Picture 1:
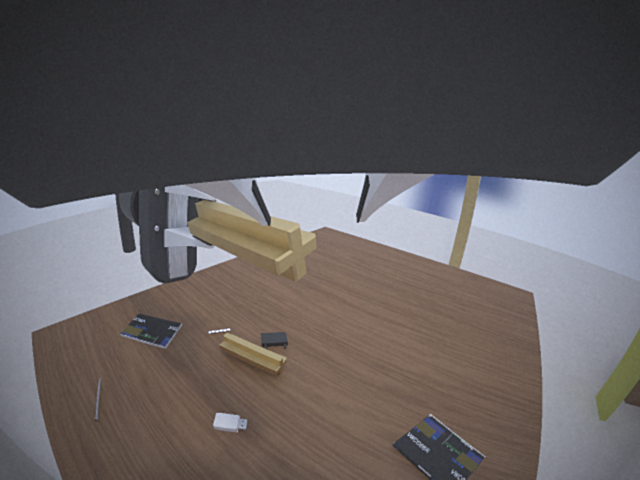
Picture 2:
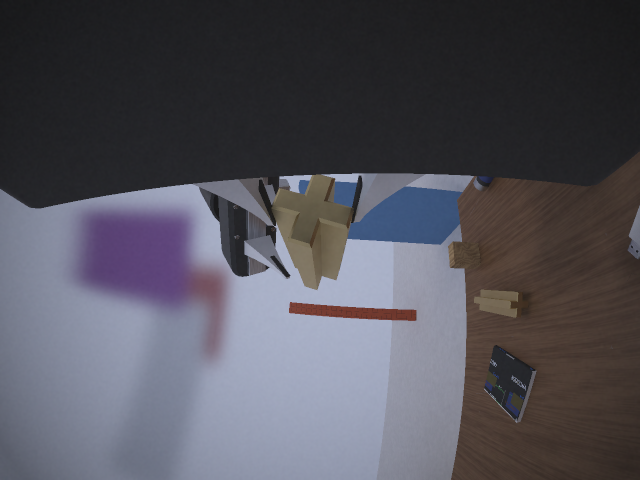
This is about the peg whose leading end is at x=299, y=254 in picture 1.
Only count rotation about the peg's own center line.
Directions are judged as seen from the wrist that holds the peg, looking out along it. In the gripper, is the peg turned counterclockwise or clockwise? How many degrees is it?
Clockwise, 19 degrees
